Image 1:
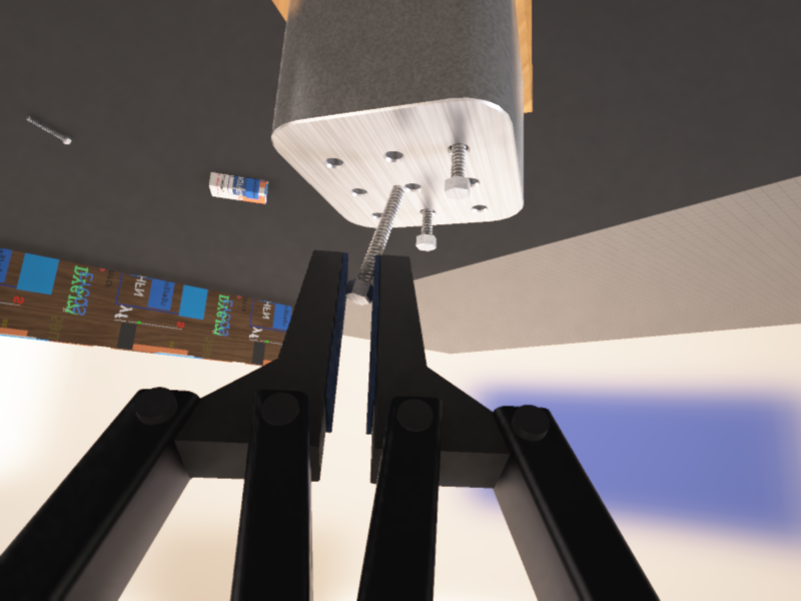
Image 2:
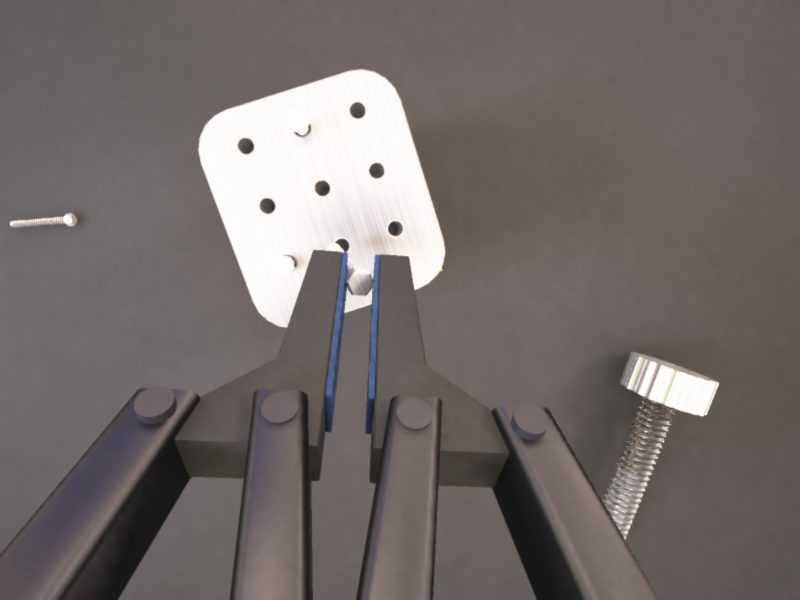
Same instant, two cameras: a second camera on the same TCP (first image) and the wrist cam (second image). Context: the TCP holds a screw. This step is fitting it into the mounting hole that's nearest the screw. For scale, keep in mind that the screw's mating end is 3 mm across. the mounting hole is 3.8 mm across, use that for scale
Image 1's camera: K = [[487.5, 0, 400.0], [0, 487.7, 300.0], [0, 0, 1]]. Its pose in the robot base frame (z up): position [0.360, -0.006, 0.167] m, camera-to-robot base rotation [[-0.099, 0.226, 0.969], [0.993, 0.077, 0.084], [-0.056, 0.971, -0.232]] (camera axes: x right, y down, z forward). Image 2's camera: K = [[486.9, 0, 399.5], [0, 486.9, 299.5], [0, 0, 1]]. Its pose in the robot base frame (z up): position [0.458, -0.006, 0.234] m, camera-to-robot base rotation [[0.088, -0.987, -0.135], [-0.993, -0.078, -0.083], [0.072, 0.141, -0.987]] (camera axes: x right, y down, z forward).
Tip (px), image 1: (399, 189)
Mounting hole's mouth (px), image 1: (394, 156)
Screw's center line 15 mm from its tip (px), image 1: (376, 247)
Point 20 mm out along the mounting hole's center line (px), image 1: (388, 245)
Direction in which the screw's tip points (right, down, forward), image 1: [0.29, -0.86, 0.42]
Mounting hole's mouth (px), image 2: (341, 246)
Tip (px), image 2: (333, 249)
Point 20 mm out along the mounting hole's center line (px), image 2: (337, 249)
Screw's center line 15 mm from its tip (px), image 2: (347, 266)
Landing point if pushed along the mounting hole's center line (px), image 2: (335, 247)
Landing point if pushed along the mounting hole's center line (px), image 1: (401, 156)
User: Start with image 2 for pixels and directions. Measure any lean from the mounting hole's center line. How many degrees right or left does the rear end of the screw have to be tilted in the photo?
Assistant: 14° left.
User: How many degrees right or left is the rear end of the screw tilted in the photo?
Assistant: 14° right.
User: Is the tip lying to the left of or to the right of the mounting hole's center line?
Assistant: Left
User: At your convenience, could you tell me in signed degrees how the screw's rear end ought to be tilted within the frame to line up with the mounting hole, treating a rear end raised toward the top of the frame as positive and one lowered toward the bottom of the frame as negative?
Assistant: +12°
